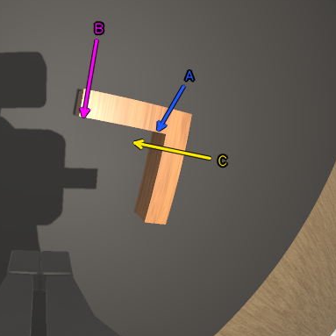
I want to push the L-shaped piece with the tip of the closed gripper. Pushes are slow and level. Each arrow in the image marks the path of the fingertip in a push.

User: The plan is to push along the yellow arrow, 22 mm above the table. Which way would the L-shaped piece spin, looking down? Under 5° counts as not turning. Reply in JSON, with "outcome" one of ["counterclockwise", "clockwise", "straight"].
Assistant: {"outcome": "straight"}
